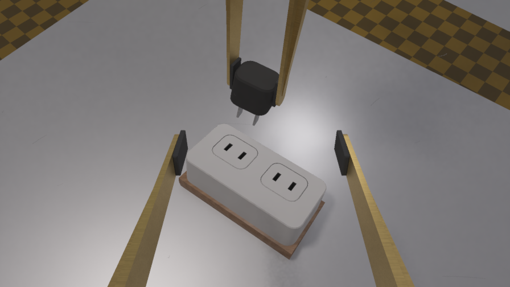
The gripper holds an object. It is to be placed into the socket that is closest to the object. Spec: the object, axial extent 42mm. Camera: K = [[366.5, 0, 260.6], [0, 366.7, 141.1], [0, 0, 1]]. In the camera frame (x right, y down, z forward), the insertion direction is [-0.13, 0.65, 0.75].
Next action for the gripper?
Swing the object's back end 4° to the left and 3° further from the camera, pivoting on its tip. Twist it 9° clockwise, as seen from its back end. Move the object 5.6 mm to the left and 10.1 mm nearer to the camera. Then push it straight in.
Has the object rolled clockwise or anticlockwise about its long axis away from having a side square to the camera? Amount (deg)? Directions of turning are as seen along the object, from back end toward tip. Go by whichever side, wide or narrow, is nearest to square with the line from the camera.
Clockwise, 16°
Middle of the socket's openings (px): (235, 151)
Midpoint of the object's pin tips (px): (247, 119)
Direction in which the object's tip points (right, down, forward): [-0.20, 0.60, 0.77]
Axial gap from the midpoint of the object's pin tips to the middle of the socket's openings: 24.6 mm
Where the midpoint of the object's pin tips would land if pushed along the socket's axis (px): (243, 142)
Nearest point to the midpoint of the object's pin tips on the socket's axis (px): (237, 128)
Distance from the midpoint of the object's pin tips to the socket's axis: 11.5 mm
